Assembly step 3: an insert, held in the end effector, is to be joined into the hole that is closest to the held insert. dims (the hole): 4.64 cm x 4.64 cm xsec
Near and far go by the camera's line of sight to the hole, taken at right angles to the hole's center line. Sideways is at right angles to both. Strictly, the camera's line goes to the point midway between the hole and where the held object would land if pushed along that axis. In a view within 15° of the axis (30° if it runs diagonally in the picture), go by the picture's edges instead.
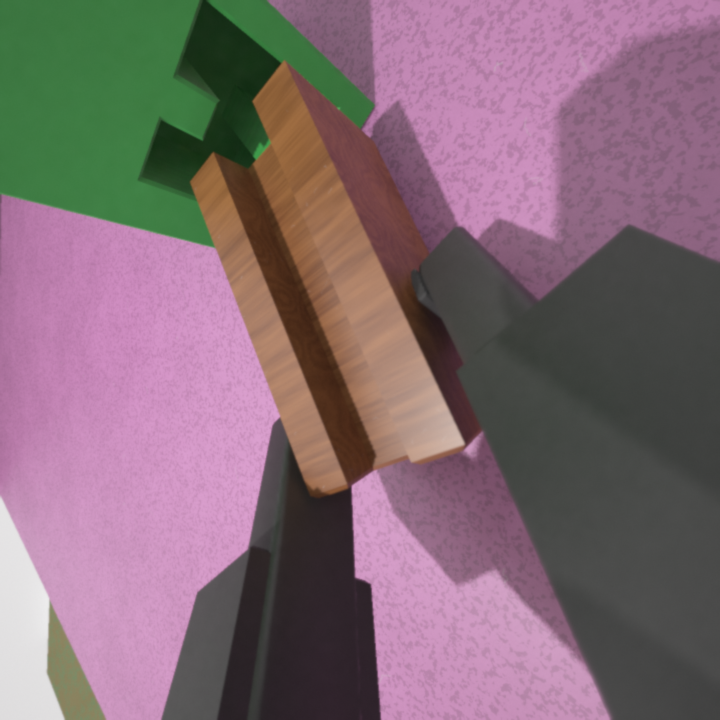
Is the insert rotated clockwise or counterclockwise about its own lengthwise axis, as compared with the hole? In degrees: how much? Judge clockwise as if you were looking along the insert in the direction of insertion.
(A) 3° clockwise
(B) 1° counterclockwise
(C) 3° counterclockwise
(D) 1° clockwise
A

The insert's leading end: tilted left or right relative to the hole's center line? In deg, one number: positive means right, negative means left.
14

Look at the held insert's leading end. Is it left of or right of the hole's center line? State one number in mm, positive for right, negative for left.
6.5

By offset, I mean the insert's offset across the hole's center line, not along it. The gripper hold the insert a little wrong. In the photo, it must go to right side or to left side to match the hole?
Left side

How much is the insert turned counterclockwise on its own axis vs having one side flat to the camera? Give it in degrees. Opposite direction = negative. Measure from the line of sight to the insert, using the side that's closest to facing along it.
28

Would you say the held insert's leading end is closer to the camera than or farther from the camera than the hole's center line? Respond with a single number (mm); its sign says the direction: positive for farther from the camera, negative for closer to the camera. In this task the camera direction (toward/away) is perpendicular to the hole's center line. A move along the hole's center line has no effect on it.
3.3

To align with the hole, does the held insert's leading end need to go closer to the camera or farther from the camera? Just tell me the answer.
closer

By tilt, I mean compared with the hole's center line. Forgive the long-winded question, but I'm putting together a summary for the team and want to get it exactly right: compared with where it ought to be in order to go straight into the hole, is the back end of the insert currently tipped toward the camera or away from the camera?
Away

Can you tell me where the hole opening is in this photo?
[246, 141]

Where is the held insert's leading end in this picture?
[286, 157]

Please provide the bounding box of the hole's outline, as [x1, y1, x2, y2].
[147, 8, 328, 222]

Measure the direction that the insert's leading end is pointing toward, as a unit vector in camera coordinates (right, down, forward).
[-0.39, -0.90, 0.17]

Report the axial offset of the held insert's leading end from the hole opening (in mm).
13.4 mm

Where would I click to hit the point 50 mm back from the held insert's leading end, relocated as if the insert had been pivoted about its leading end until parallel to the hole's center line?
[376, 263]

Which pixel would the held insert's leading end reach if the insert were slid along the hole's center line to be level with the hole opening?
[267, 134]
